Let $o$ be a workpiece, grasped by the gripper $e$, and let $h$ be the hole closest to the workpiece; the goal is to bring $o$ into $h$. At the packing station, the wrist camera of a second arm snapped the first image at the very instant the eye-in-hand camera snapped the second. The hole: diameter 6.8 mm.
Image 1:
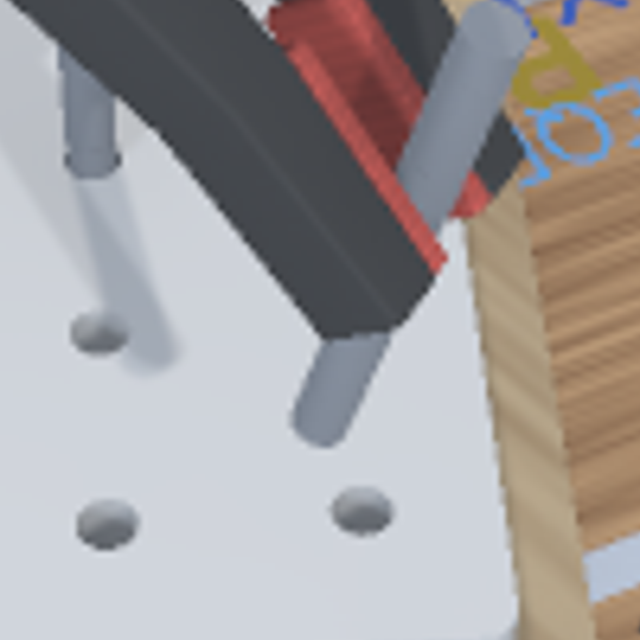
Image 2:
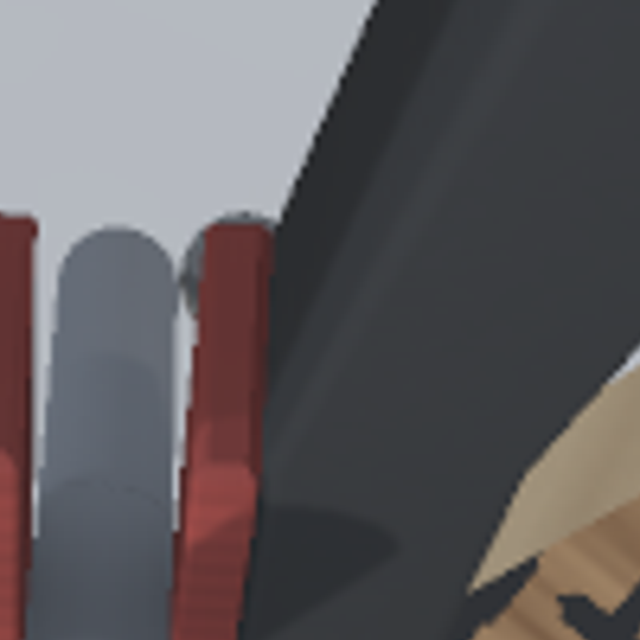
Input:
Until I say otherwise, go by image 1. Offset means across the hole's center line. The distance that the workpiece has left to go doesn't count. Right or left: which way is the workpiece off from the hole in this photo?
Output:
It's off to the left.
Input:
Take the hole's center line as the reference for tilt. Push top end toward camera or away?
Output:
away
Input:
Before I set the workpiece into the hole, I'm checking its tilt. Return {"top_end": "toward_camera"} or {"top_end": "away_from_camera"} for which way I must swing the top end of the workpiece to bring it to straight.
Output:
{"top_end": "away_from_camera"}
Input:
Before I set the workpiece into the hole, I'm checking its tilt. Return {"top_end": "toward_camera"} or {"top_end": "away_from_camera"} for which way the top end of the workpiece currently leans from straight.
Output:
{"top_end": "toward_camera"}
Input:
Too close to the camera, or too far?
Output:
Too close.
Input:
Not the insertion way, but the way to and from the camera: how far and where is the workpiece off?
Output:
5 mm too close to the camera
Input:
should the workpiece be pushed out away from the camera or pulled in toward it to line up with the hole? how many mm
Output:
pushed out away from the camera, 5 mm
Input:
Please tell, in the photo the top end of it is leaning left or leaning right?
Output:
right
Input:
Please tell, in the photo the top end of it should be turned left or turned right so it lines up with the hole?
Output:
left
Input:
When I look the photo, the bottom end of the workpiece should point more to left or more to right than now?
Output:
right
